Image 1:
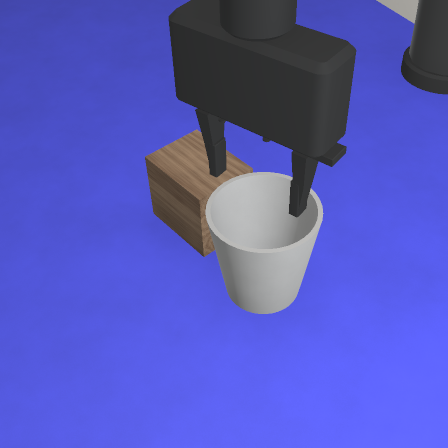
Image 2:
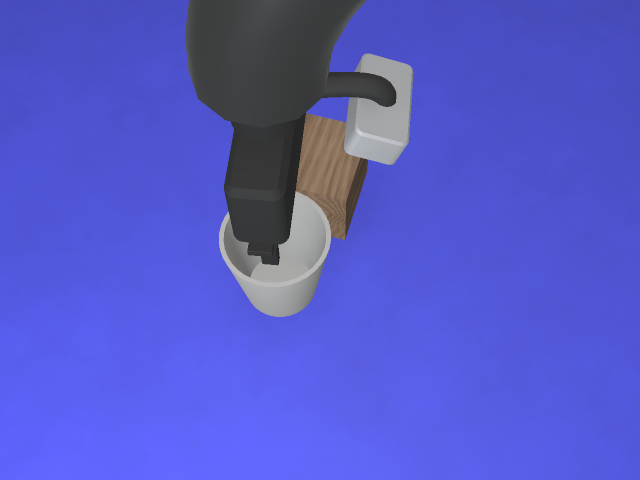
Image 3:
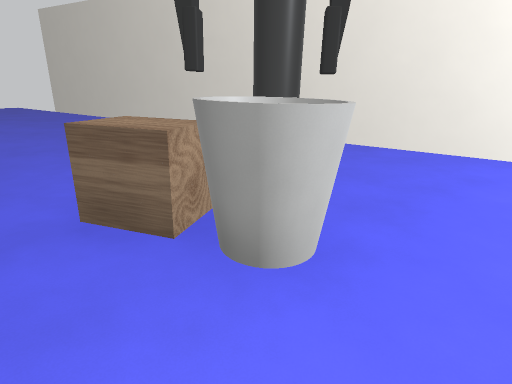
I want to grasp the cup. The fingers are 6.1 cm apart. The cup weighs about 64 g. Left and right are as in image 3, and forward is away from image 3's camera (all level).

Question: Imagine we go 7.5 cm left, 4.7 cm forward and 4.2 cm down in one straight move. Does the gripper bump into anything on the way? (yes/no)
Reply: yes
